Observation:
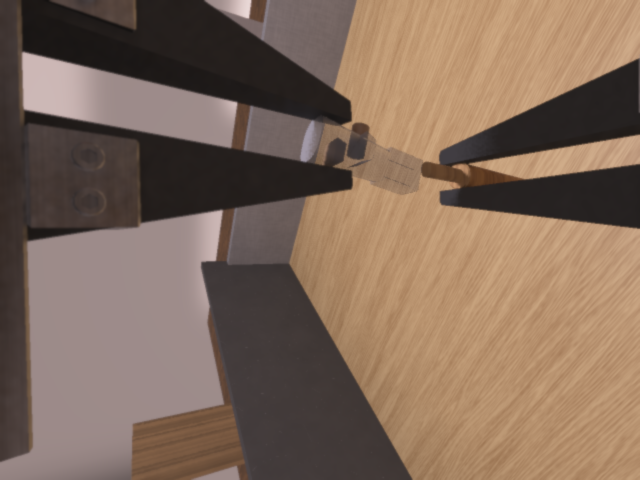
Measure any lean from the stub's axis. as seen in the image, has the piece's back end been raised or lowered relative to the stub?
it's been raised.
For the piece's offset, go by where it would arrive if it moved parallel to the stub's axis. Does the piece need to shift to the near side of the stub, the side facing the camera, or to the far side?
near
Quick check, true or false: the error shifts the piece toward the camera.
False
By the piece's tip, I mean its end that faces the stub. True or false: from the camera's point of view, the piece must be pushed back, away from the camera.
False
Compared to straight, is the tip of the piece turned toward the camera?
Yes
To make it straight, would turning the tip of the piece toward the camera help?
No
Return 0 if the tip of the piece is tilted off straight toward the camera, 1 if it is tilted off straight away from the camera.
0
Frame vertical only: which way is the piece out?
Toward the bottom
